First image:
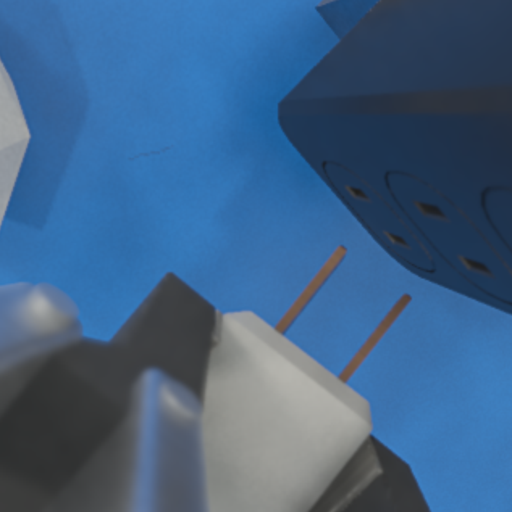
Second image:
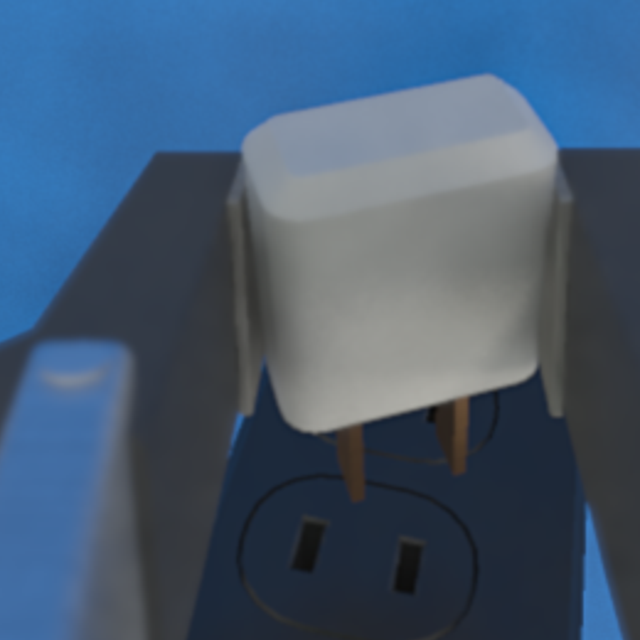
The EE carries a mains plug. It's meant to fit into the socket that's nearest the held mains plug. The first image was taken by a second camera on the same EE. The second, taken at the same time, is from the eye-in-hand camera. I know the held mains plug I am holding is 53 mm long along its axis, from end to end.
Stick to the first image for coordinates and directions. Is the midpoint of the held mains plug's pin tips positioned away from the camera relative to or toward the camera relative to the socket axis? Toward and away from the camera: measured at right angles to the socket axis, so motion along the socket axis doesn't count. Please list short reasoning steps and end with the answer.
The first image: leading end at [374, 274], socket at [453, 239]
The second image: leading end at [401, 468], socket at [358, 554]
Let g be the gap along the axis, d the offset away from the first image's camera, and s the offset downward in the first image
s ≈ -5.0 mm
In the first image it looks 12.4 mm out along the axis: 0.97 g + 0.26 d + 0.01 s = 12.4
In the second image it looks 10.5 mm out along the axis: 0.63 g + 0.73 d - 0.27 s = 10.5
Solving: g = 12.3 mm, d = 1.9 mm
=> Away

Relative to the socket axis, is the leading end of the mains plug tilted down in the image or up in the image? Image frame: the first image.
Up

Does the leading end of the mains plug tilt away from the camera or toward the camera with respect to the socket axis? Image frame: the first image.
Away

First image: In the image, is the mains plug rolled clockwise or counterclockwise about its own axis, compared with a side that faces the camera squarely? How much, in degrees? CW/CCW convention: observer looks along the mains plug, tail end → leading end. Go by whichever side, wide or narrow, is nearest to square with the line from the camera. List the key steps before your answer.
Across its leading end, its midline runs from [339, 248] to [409, 300]
Square to the camera, that would run from [339, 247] to [409, 300]
So it's rolled about 1° counterclockwise
=> Counterclockwise, 1°

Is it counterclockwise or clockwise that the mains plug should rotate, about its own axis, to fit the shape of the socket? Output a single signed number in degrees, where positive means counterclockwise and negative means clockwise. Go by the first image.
-28

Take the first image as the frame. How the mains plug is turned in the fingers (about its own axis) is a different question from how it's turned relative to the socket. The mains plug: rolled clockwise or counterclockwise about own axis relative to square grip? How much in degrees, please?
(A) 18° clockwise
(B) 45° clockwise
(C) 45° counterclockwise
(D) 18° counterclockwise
D

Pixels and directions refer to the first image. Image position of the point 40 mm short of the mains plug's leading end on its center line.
[221, 468]

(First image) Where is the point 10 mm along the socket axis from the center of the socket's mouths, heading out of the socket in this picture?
[408, 284]

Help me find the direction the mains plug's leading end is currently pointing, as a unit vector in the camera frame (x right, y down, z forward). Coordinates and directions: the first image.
[0.62, -0.78, 0.04]

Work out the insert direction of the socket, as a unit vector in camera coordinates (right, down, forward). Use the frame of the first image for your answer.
[0.71, -0.71, -0.04]

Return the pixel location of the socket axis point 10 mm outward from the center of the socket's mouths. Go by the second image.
[364, 499]

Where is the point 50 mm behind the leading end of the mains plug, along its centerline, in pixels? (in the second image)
[398, 144]

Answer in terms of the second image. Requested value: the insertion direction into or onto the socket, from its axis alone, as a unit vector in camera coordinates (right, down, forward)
[-0.07, 0.85, 0.52]

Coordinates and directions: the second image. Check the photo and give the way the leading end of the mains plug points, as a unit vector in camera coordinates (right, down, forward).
[0.03, 0.80, 0.60]

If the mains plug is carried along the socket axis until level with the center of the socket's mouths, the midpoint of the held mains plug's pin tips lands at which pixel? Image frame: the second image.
[392, 536]

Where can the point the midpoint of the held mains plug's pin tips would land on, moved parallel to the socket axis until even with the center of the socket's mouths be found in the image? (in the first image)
[428, 220]

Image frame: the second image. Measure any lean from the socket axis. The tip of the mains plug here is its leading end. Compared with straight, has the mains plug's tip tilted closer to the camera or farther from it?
Farther from the camera.

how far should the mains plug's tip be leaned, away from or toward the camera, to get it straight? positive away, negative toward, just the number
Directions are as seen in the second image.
-6°
